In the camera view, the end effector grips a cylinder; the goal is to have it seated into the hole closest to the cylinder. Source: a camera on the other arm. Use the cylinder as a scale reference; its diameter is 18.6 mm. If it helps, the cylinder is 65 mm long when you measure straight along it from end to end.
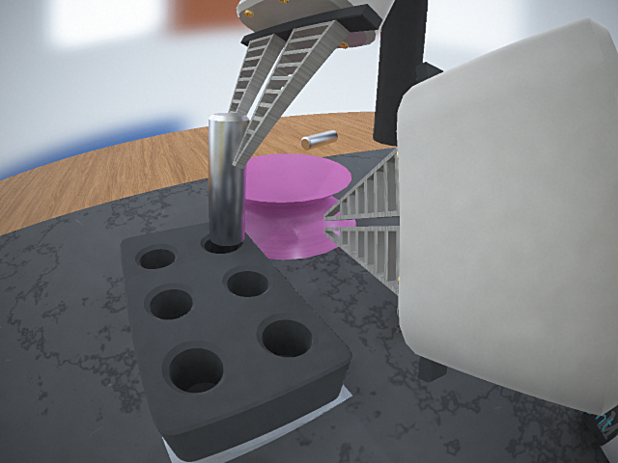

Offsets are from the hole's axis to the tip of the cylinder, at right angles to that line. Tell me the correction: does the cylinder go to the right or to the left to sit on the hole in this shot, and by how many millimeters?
To the left, 3.1 millimeters
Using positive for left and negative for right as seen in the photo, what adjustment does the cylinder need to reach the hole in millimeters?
+3.1 mm
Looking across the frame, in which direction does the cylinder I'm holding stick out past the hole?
To the right.
